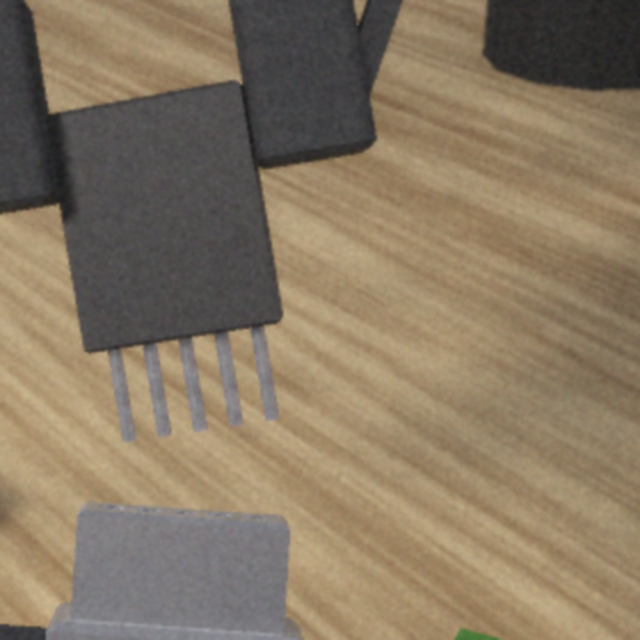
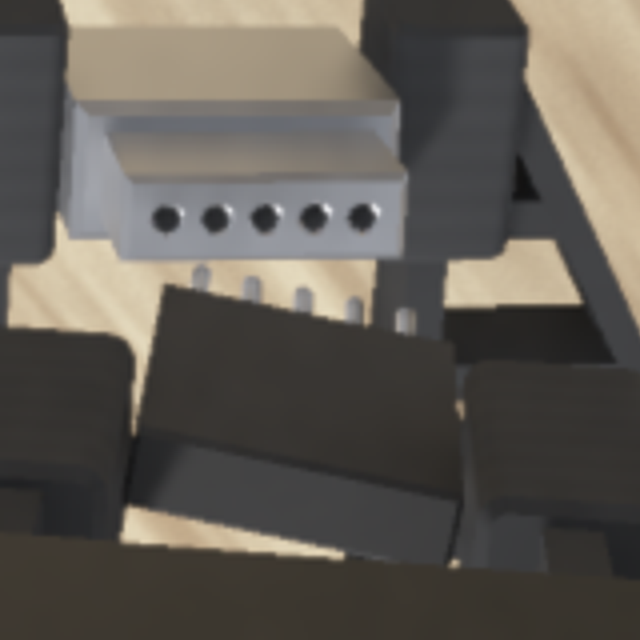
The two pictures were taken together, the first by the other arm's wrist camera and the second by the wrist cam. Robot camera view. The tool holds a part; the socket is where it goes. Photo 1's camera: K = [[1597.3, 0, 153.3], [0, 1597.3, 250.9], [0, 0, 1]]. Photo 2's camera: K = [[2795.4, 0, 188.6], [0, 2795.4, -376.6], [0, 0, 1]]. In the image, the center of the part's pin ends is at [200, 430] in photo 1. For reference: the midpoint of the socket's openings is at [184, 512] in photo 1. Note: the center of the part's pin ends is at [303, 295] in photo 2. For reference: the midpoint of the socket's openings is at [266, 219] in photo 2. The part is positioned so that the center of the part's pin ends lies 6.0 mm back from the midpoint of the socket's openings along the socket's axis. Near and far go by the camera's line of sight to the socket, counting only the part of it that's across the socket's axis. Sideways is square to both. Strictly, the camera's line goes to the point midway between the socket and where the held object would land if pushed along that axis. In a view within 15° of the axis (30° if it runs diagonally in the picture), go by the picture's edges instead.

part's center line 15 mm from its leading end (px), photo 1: [164, 216]
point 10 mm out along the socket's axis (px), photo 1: [193, 370]
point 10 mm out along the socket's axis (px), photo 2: [307, 288]
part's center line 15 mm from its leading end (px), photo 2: [296, 419]
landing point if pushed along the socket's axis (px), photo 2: [278, 253]
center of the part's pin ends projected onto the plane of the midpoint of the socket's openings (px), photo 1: [194, 517]
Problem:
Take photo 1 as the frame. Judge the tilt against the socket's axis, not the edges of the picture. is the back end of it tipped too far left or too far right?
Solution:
left
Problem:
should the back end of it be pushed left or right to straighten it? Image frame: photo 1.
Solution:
right
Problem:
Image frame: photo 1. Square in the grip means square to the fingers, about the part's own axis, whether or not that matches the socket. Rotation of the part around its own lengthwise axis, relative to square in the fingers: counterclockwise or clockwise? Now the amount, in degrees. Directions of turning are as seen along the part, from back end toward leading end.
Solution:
8 deg clockwise
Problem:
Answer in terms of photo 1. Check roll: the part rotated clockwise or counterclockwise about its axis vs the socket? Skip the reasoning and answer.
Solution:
clockwise
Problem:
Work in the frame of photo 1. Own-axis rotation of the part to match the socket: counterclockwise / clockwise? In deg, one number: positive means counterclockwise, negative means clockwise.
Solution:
8
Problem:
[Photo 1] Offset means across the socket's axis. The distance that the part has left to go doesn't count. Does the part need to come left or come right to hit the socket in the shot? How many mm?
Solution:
Left, 1 mm
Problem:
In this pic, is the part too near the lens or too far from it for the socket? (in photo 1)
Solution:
Too near
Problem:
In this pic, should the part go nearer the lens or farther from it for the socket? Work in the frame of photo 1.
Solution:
Farther
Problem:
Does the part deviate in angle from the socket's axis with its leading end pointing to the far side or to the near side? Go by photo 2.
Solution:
far side
